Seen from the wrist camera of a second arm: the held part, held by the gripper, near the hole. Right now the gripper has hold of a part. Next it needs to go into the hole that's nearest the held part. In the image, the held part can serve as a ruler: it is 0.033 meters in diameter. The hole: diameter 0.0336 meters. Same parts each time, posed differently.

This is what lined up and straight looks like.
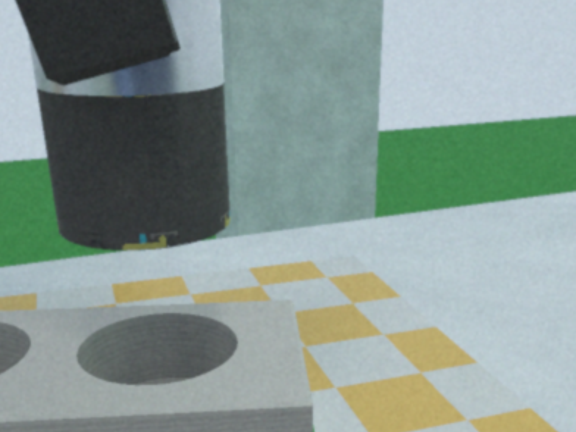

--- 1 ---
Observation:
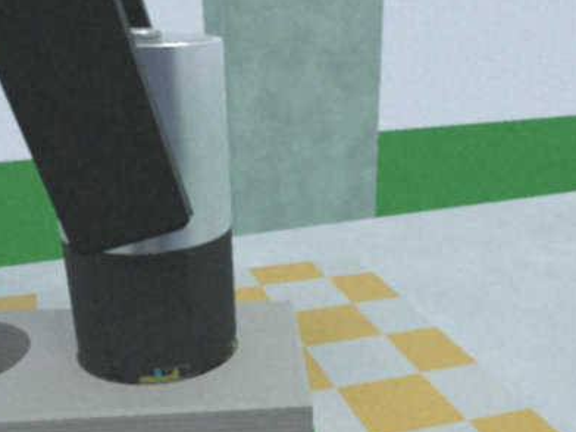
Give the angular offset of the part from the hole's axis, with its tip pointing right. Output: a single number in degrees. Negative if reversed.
0.0
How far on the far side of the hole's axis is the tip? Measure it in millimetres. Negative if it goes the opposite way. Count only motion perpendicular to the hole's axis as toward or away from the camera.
0
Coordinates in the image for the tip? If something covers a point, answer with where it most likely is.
[159, 345]
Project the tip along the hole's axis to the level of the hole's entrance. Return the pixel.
[159, 345]
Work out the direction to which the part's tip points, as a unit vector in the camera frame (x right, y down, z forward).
[0.00, 0.90, 0.43]
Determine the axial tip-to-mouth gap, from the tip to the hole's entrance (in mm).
0 mm
